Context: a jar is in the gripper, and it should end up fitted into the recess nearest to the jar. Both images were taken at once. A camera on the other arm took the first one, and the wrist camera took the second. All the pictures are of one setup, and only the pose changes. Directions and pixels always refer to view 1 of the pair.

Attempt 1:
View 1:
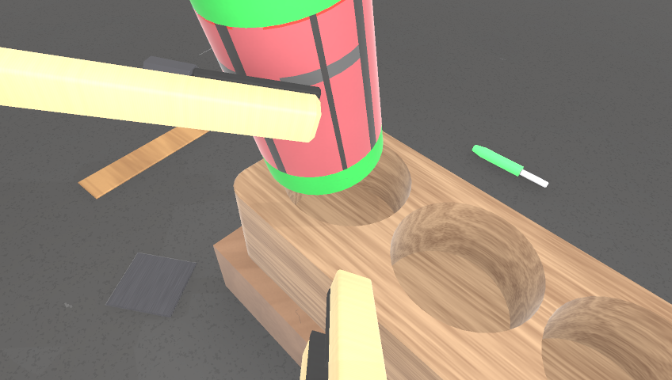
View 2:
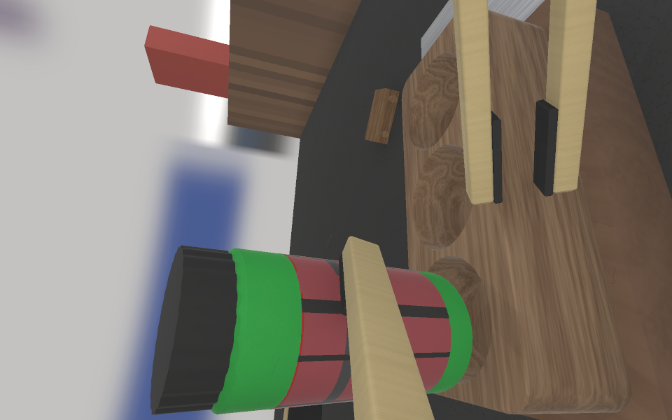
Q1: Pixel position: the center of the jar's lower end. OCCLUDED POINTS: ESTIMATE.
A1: (324, 149)

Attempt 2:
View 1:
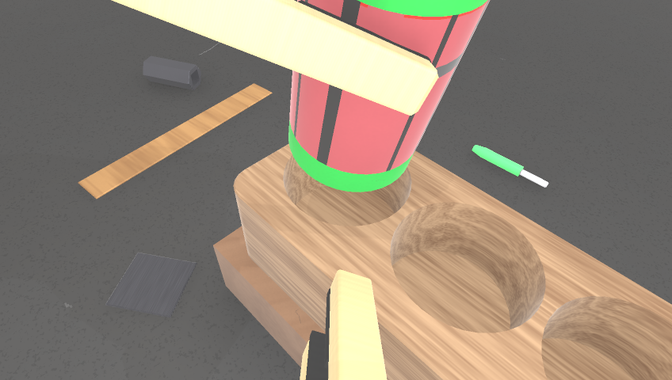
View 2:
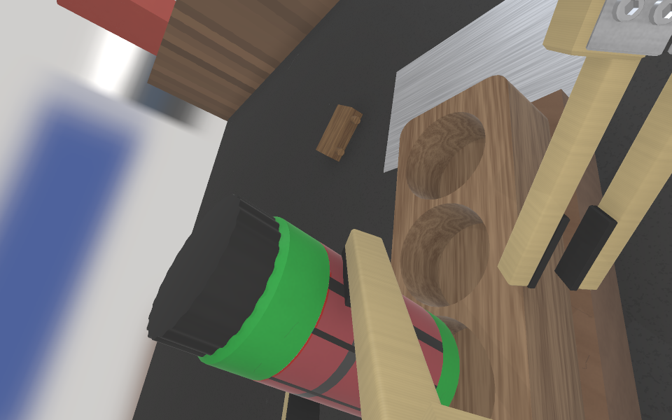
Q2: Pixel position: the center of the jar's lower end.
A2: (349, 143)
